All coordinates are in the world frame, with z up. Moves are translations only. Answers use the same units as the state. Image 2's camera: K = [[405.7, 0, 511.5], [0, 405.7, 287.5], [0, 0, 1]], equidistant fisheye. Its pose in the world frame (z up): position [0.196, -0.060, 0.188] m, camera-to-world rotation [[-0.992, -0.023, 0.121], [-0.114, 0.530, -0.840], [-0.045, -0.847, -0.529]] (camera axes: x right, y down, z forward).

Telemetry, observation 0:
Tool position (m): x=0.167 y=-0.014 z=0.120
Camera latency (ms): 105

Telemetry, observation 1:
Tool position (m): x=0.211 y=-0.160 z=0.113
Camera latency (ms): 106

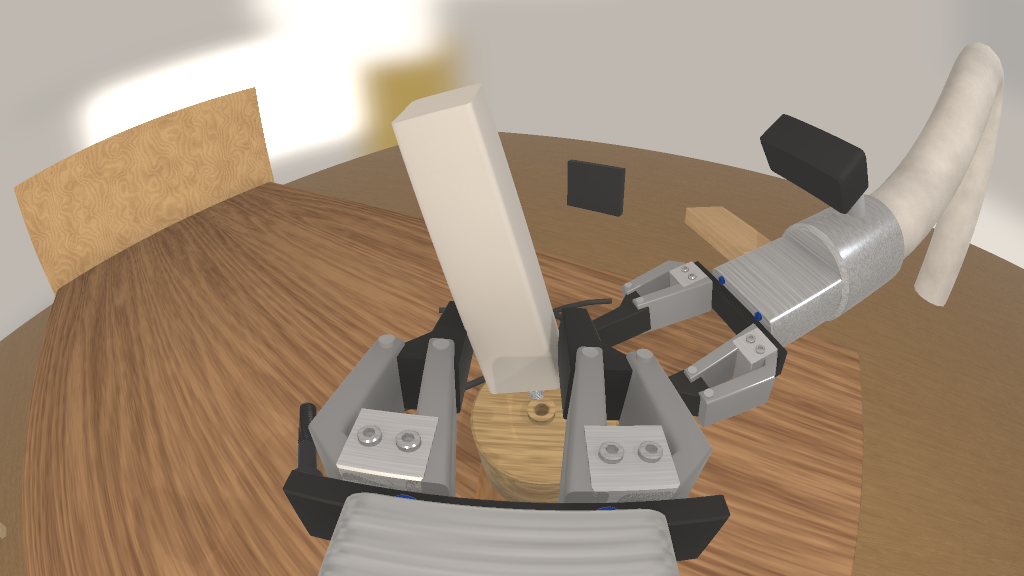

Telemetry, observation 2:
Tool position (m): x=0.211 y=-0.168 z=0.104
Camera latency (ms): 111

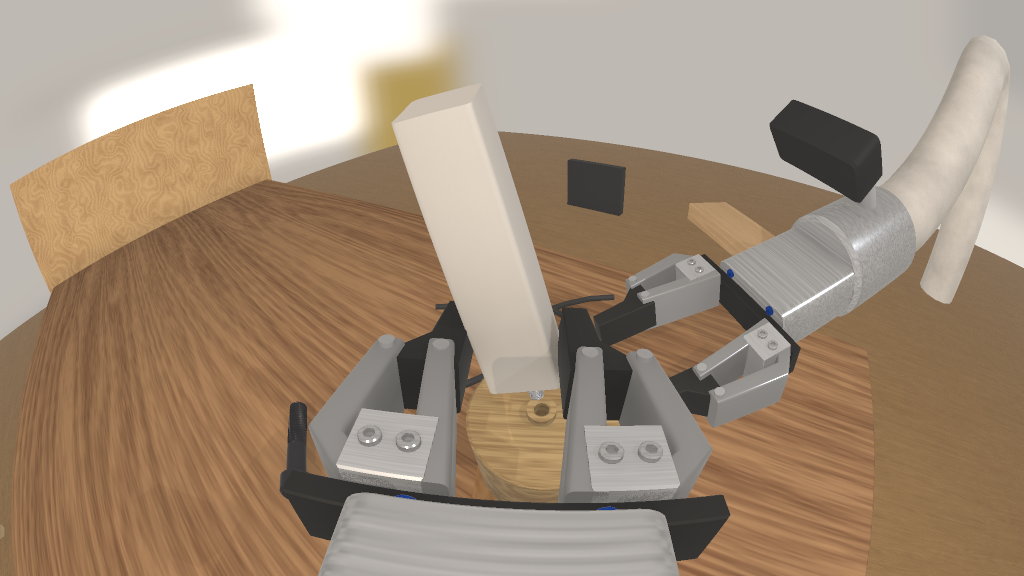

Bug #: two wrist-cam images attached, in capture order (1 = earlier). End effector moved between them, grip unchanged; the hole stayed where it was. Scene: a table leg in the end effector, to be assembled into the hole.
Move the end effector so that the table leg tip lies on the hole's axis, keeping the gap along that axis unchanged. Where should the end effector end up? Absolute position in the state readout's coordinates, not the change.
x=0.209 y=-0.168 z=0.104
